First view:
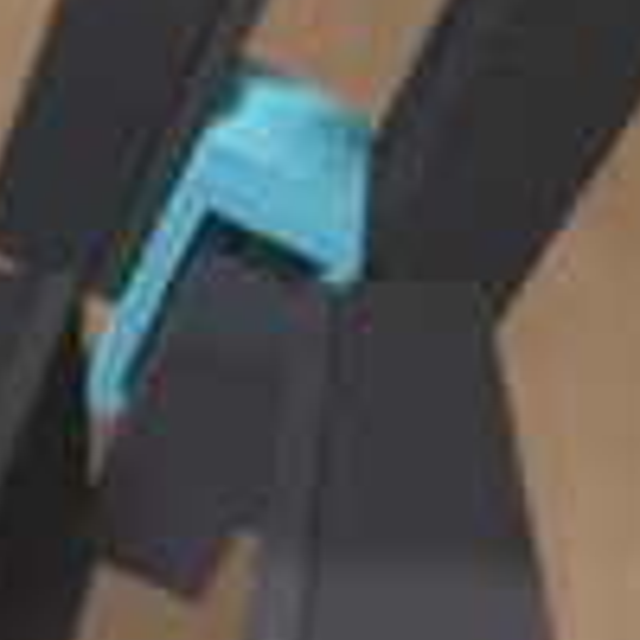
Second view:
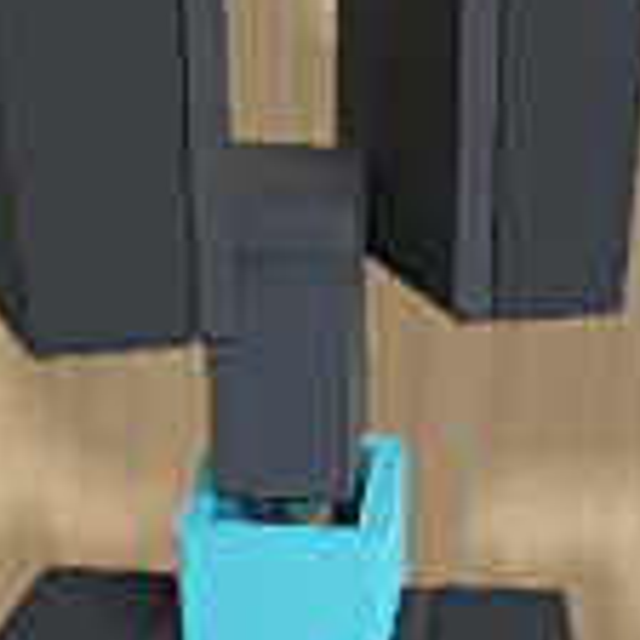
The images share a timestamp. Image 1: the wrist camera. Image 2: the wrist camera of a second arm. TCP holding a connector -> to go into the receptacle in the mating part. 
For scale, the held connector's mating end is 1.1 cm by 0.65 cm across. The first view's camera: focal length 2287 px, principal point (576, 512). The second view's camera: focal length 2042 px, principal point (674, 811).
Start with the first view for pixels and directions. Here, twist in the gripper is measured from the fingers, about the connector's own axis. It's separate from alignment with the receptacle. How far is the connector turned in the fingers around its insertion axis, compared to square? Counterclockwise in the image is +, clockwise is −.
-25.0°

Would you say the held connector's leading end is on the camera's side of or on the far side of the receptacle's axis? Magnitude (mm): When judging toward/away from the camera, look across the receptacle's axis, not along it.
1.5 mm to the far side

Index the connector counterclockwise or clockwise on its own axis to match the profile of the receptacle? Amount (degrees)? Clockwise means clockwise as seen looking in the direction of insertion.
0.1° clockwise
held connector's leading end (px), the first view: (214, 357)
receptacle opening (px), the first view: (221, 328)
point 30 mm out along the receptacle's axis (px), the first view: (157, 602)
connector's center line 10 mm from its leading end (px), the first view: (195, 436)
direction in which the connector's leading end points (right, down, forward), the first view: [-0.05, -0.44, 0.89]
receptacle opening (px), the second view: (296, 481)
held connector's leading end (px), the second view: (293, 462)
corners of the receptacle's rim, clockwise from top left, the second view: (239, 438), (376, 445), (358, 529), (206, 522)
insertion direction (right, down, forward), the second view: [-0.07, 0.87, 0.49]
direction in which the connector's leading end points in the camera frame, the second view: [-0.07, 0.87, 0.49]
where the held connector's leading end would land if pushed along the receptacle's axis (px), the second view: (293, 470)
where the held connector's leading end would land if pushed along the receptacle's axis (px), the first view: (214, 354)

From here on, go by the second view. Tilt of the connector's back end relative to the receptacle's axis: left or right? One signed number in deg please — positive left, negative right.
0.0

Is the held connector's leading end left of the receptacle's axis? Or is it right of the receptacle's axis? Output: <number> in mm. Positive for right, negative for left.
-0.1

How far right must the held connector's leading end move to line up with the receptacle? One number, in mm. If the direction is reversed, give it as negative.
+0.1
